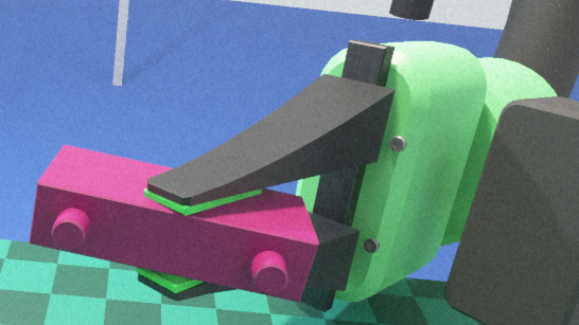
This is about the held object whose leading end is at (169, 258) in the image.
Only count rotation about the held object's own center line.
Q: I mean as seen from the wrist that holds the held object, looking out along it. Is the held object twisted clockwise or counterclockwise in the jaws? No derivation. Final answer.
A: Counterclockwise
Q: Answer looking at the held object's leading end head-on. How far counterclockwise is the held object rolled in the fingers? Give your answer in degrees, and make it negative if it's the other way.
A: -6
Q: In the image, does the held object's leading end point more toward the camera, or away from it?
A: Toward
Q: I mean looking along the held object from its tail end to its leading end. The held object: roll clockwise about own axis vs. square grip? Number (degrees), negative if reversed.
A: -6
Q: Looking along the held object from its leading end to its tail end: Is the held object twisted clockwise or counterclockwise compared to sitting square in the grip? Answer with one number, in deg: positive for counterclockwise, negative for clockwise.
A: -6
